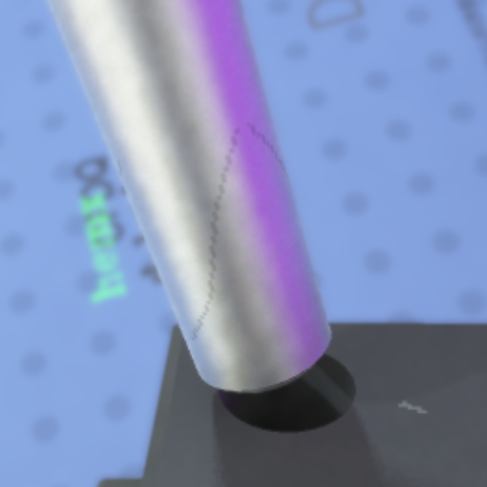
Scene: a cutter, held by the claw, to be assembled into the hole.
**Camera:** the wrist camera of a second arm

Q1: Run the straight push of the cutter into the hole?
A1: Not yet. Tilt the cutter's back end 15.7 degrees to the right and 3.3 degrees toward the viewer, pivoting on its leading end. Shift the cutter 2 mm to the right and 1 mm away from the viewer. Then guide it straight in.
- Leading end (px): (267, 358)
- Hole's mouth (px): (287, 386)
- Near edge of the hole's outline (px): (287, 432)
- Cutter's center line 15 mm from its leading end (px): (207, 180)
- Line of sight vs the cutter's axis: 58.3 degrees
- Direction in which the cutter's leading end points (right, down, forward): [0.27, 0.78, 0.56]
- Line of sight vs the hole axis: 51.1 degrees
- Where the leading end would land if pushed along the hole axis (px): (267, 395)
